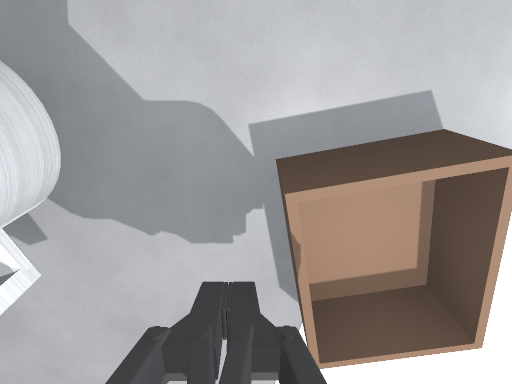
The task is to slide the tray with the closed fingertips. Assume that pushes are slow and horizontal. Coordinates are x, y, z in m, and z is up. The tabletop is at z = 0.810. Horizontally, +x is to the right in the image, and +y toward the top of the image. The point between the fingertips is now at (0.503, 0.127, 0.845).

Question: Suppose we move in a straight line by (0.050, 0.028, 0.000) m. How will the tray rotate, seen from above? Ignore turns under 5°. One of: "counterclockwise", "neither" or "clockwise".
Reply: clockwise
